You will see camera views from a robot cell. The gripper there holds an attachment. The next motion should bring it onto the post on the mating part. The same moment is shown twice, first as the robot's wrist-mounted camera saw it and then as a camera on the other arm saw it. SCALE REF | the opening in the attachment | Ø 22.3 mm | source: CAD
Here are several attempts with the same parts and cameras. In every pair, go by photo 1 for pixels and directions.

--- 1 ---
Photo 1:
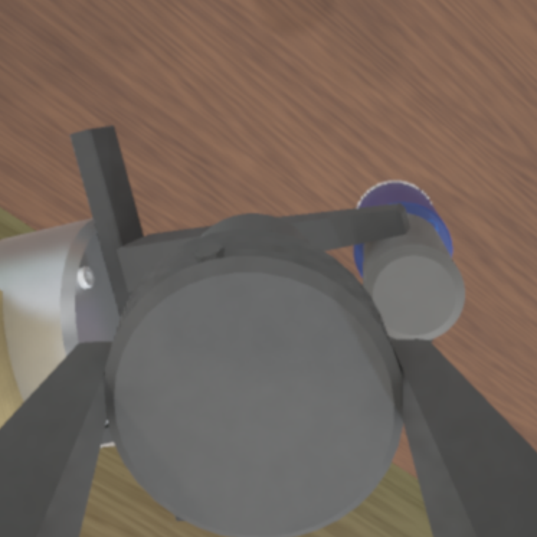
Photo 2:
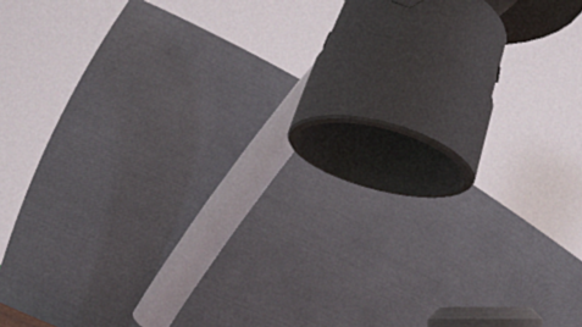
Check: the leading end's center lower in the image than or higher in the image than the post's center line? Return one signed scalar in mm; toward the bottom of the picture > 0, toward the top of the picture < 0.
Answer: -7

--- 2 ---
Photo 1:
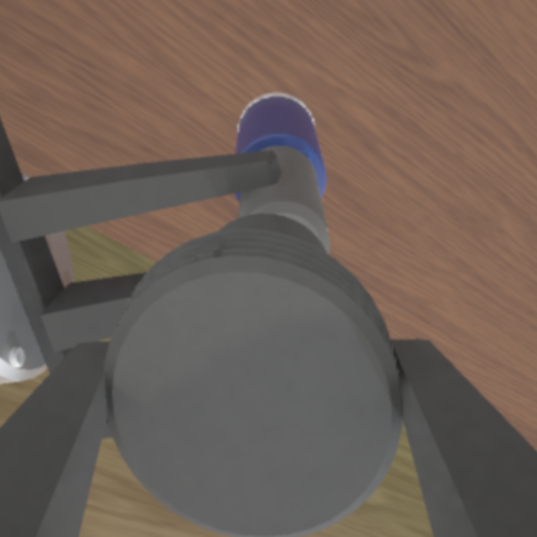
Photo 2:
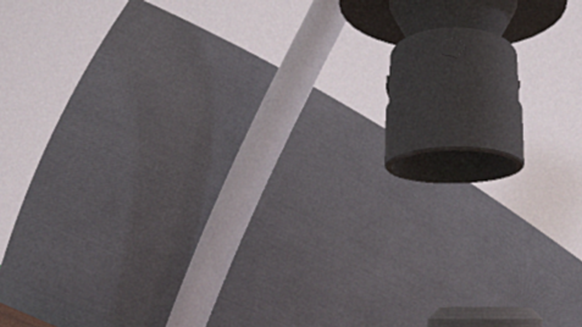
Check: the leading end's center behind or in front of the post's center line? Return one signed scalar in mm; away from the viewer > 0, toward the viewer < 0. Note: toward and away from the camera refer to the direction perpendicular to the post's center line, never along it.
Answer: -5

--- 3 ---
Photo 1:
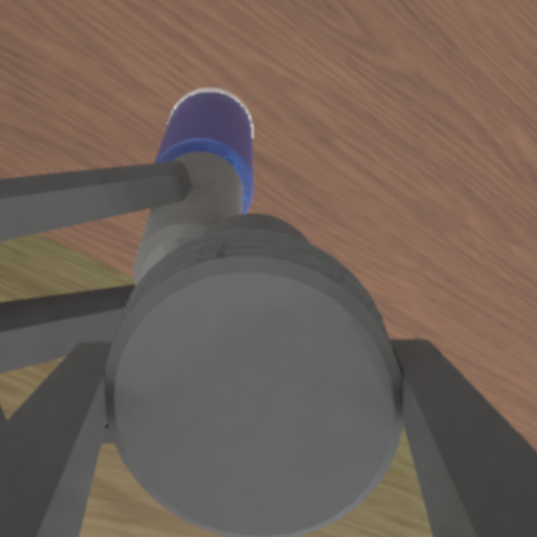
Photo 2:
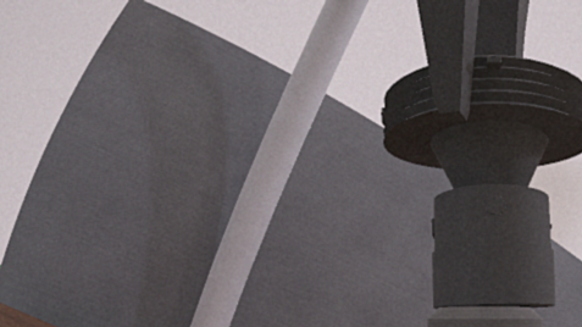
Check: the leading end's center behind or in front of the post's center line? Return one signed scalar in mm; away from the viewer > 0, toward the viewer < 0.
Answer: -2

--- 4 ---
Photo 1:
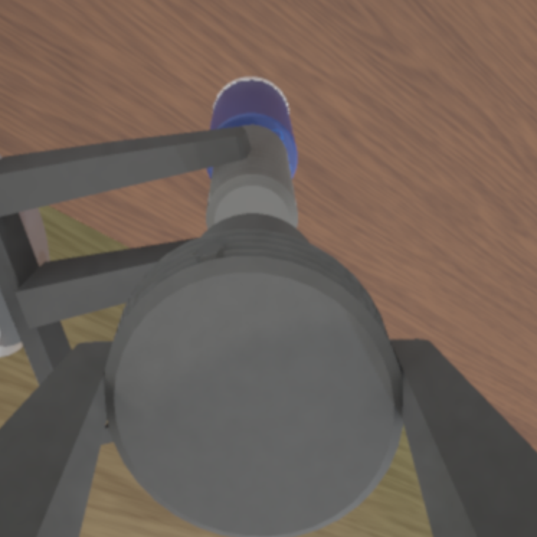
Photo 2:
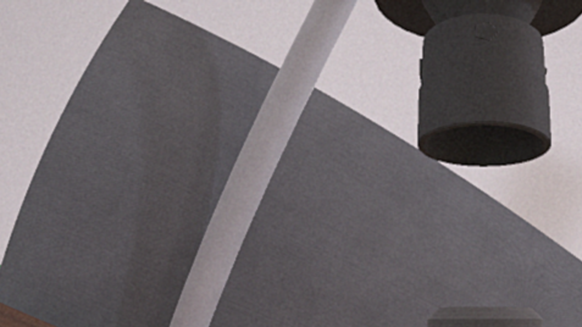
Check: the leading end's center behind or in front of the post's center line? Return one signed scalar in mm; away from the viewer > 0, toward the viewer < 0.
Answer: 0

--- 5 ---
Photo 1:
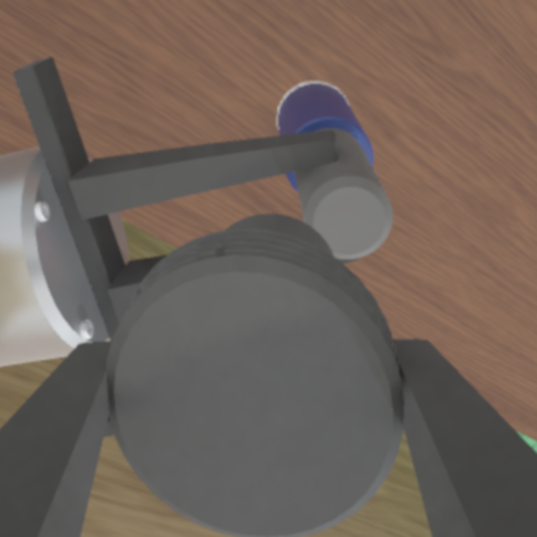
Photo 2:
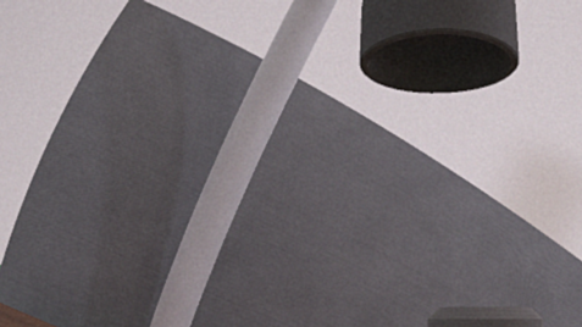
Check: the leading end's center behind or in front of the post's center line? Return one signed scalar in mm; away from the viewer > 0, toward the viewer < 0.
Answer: -7
